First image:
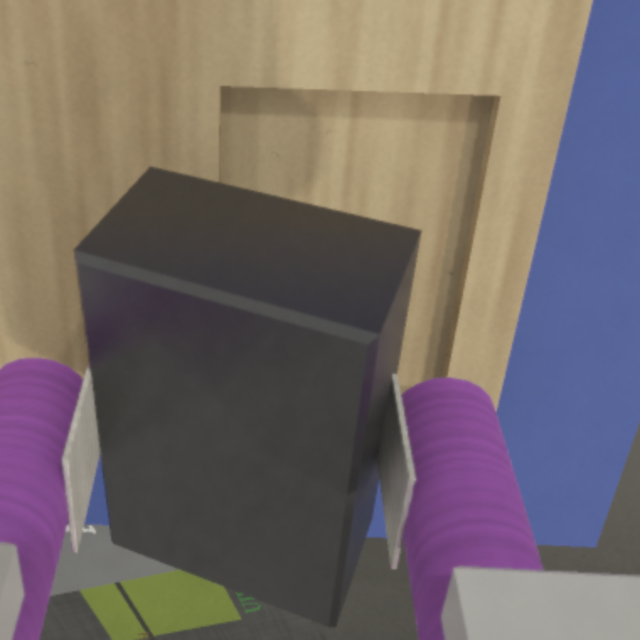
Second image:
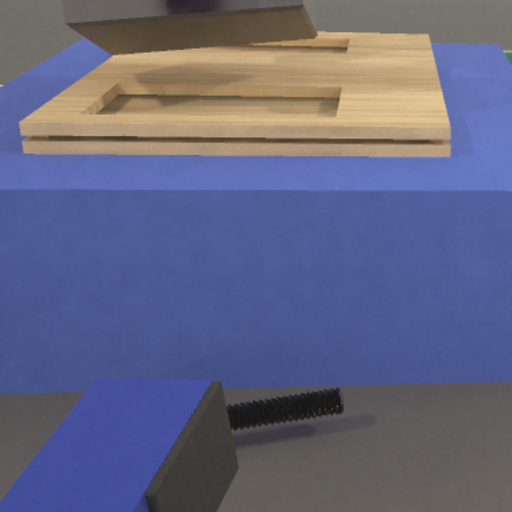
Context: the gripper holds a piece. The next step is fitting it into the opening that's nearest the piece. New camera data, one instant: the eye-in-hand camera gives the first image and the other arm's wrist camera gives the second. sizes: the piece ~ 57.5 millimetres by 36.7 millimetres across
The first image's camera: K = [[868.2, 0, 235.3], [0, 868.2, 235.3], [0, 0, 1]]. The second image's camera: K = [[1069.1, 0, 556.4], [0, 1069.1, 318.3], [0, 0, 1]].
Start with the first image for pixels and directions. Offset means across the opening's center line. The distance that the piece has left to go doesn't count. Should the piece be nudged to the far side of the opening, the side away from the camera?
No
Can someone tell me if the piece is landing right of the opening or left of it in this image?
It's landing left of it.
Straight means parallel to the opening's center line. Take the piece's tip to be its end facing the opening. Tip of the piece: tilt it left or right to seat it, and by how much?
Left by 21°
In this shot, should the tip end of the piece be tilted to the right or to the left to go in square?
It should be tilted to the left.
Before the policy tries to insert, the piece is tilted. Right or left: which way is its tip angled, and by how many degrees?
Right, 21 degrees
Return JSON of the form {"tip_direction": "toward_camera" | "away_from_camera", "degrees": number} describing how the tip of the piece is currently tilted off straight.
{"tip_direction": "toward_camera", "degrees": 4}
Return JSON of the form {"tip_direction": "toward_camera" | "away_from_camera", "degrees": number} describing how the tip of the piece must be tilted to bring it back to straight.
{"tip_direction": "away_from_camera", "degrees": 4}
